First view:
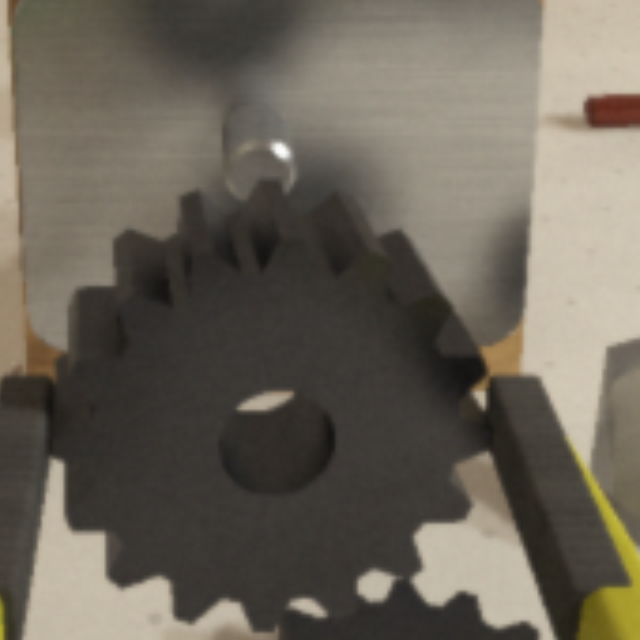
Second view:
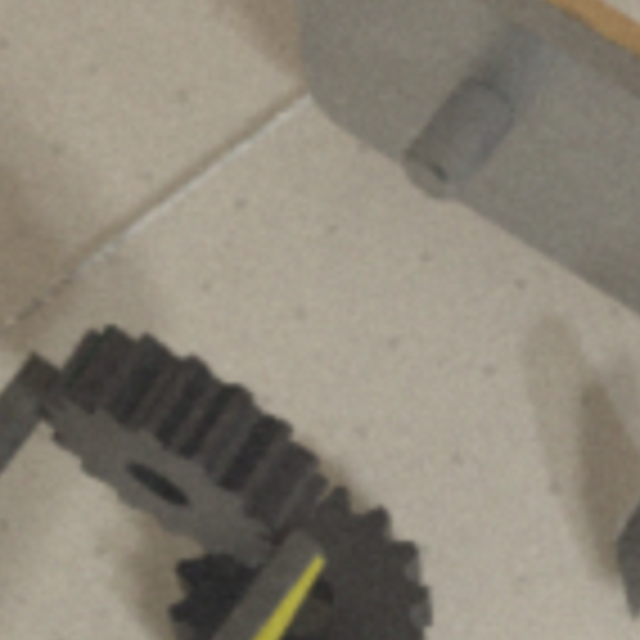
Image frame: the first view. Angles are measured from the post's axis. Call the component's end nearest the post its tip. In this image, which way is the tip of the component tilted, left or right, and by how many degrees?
Left, 5 degrees

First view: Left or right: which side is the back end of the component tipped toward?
Right

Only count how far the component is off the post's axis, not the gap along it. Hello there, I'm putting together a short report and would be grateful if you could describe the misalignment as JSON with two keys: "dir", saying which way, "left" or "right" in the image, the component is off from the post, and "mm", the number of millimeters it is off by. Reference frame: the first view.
{"dir": "left", "mm": 4.2}

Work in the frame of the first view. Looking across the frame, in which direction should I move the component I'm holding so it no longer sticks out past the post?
To the right.

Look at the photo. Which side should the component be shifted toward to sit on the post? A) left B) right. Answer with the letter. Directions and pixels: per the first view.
B

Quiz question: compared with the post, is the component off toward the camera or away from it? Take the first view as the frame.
Toward it
